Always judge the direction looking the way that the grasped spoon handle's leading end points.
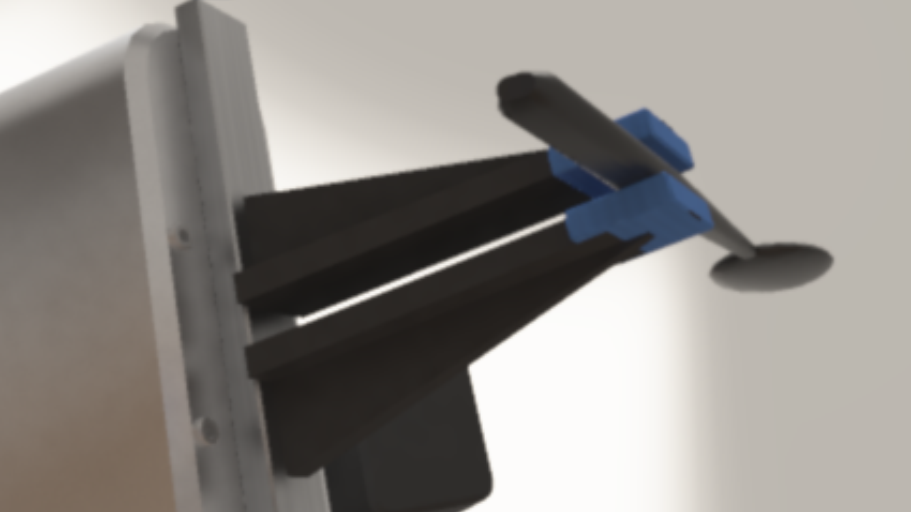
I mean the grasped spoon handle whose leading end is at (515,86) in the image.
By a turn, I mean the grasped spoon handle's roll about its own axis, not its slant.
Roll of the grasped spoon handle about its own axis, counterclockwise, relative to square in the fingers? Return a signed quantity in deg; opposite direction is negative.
7
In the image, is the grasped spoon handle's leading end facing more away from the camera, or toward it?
Toward
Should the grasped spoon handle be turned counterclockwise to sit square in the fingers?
No
